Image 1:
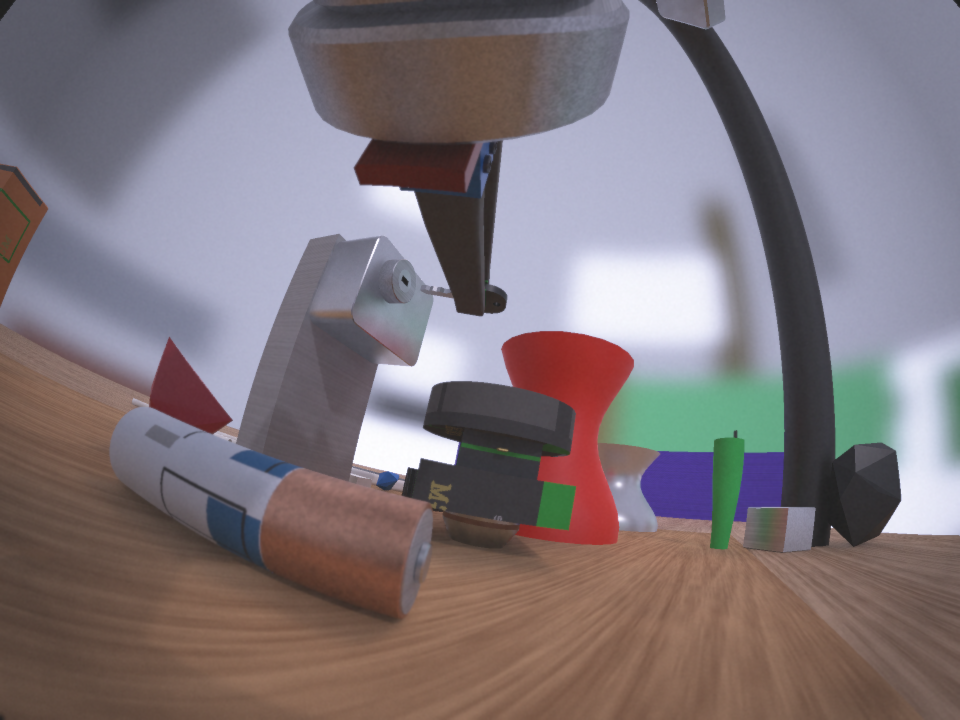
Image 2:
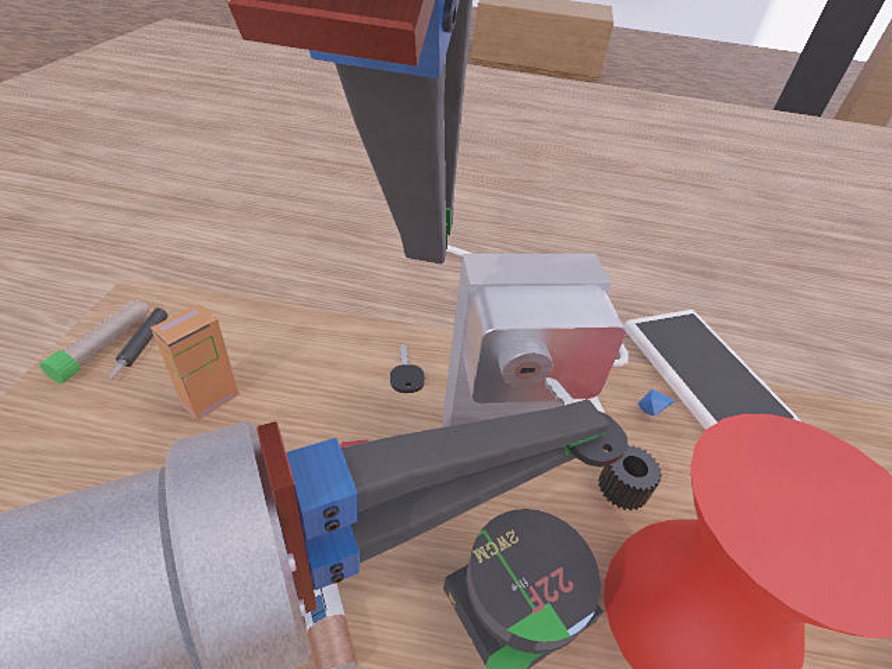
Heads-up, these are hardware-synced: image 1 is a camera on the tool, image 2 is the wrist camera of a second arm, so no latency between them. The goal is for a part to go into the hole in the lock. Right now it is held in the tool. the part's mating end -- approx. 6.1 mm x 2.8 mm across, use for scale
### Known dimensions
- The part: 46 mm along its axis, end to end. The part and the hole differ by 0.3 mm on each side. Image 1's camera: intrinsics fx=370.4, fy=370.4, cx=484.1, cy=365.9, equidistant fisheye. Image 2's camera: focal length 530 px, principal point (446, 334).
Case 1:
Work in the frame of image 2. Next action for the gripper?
Swing the part's back end 18.7° left and 8.0° to the near side, pivoting on its tip. Shift the part 6.8 mm left and 2.9 mm to the near side. Then slide it straight in.
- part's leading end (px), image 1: (421, 288)
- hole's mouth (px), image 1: (404, 281)
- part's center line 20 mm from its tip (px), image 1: (457, 294)
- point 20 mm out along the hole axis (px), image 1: (438, 279)
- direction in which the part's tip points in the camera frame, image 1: [-0.98, -0.19, 0.02]
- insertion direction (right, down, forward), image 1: [-0.93, -0.07, 0.35]
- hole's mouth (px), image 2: (527, 370)
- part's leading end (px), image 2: (546, 380)
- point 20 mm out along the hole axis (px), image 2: (538, 404)
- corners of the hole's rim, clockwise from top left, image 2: (521, 368), (535, 367), (534, 372), (519, 373)
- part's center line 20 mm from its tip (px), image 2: (573, 412)
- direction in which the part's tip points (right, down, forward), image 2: [-0.45, -0.63, 0.63]
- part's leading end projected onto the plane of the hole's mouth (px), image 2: (543, 370)
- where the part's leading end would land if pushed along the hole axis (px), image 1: (411, 288)

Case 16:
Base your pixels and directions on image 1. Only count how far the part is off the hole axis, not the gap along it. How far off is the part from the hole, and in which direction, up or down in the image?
4.1 mm down
